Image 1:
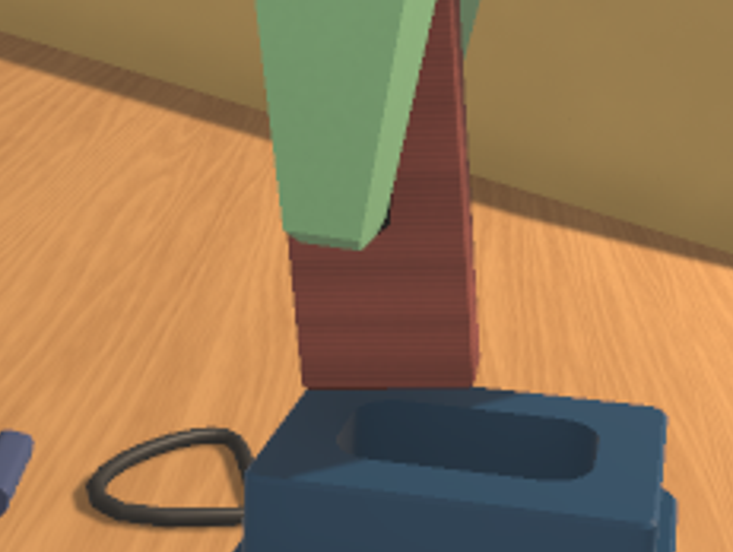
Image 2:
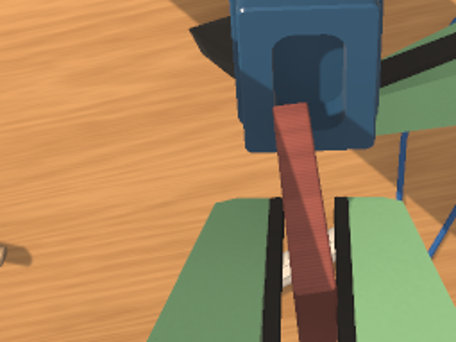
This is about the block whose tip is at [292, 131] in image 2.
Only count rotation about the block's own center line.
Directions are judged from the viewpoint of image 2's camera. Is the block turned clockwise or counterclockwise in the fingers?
counterclockwise

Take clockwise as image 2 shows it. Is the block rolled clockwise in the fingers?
no

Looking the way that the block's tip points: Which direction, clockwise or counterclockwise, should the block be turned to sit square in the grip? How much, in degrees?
clockwise, 2.7°
